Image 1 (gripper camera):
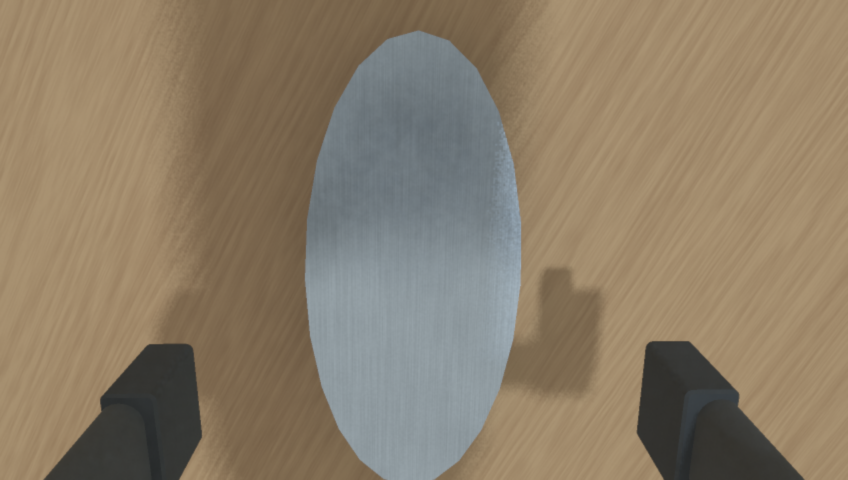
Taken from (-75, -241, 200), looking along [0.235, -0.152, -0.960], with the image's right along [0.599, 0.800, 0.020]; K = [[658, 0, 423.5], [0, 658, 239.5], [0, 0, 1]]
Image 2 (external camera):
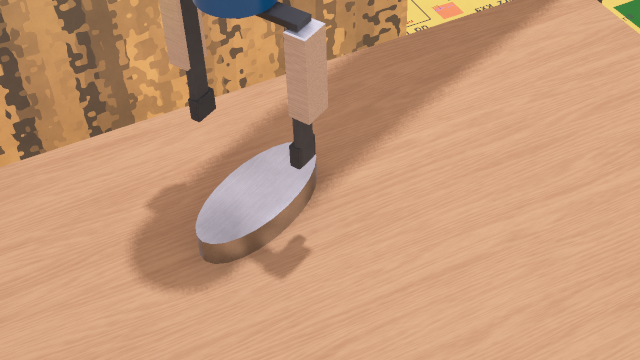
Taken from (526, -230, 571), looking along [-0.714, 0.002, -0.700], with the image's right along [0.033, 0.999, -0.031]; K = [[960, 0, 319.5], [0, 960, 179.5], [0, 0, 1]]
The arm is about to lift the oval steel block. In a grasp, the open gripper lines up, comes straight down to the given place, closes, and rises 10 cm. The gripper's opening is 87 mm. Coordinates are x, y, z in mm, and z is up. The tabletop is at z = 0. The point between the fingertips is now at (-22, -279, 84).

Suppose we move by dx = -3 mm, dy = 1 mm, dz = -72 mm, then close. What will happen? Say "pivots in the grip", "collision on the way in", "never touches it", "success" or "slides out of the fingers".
success

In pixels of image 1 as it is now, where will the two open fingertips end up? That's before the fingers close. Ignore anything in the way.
(267, 262) and (557, 262)

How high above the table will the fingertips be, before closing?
12 mm

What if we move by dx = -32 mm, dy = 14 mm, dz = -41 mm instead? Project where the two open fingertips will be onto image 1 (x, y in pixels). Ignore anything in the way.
(202, 180) and (562, 180)

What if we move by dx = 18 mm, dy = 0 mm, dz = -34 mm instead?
(287, 375) and (630, 373)

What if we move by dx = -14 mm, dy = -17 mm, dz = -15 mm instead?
(119, 352) and (518, 350)

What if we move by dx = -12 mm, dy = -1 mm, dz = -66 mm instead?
(238, 248) and (539, 247)

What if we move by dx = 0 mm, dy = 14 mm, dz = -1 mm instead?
(253, 350) and (696, 347)
